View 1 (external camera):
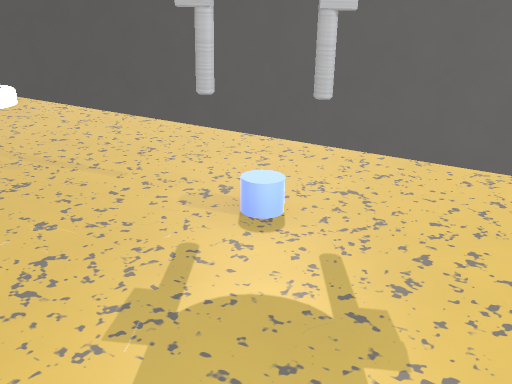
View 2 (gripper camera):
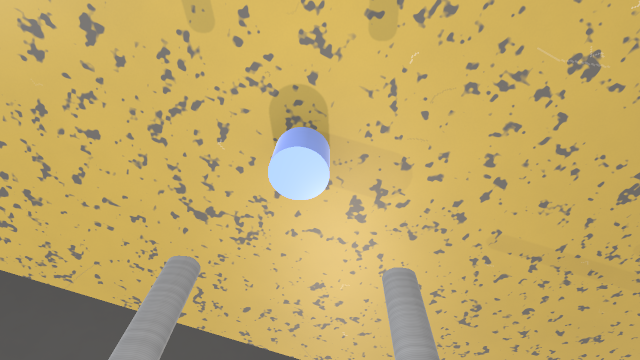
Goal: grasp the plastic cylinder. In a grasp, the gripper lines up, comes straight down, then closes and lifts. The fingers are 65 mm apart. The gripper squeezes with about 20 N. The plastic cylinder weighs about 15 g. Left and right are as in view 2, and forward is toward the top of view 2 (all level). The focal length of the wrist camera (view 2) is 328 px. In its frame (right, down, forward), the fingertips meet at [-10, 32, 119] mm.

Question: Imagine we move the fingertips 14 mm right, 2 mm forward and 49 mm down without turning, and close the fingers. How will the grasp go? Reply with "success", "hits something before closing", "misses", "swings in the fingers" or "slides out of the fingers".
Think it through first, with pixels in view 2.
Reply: Open fingertips: [264, 187] and [397, 194]
Their height above the table: 27 mm
Way in: clear.
Between the pads: nothing. They close 2 mm short of it.
Answer: misses
